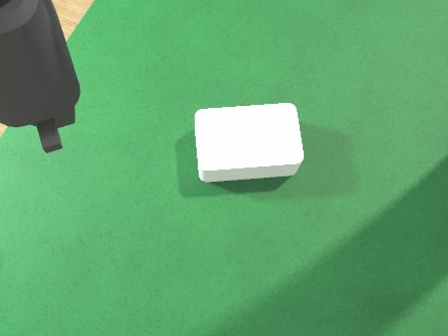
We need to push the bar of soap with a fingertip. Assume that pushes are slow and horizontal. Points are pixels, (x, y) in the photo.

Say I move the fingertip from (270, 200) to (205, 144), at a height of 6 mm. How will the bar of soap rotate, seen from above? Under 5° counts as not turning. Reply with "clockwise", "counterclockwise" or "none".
clockwise
